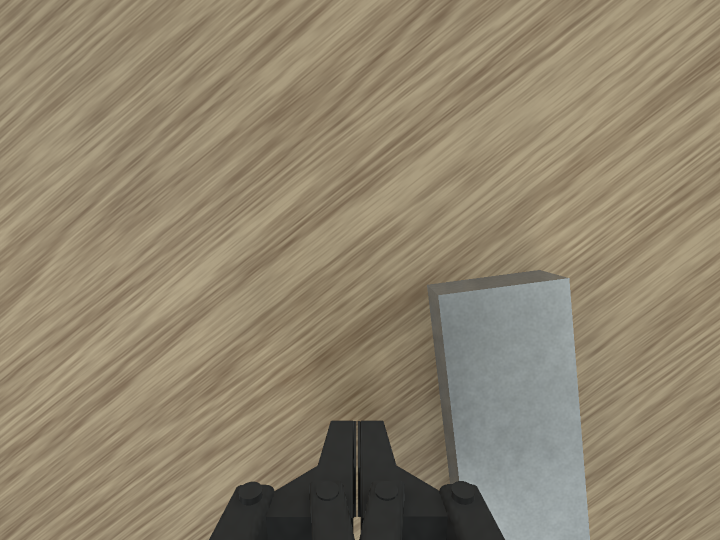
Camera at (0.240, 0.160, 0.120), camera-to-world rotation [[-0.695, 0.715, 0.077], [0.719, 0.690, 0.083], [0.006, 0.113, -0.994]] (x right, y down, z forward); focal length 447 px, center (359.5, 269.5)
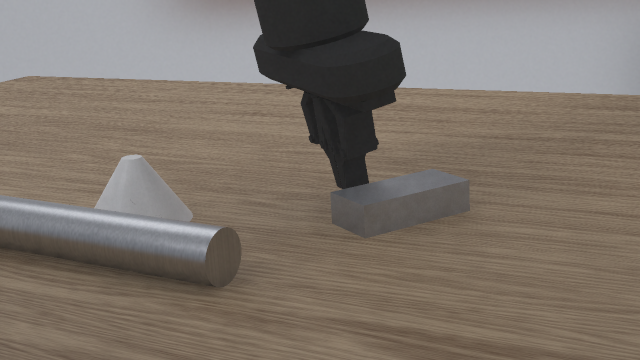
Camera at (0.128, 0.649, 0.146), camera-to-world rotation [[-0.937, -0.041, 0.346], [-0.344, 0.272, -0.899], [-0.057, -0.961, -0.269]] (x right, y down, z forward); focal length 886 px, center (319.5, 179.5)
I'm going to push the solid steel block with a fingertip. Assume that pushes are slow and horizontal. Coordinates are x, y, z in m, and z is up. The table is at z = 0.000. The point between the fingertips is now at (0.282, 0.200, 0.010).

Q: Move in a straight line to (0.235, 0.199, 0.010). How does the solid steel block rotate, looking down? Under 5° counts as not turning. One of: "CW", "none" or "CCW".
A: CW
